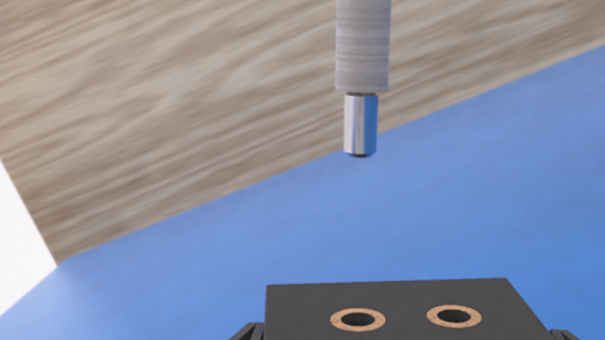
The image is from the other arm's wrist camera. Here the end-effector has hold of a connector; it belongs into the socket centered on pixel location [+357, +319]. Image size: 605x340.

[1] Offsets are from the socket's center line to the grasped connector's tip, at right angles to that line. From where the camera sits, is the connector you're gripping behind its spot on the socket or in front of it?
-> Behind
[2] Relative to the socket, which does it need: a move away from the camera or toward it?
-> toward
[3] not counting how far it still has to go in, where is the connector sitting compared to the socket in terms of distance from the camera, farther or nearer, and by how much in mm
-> farther, 7 mm
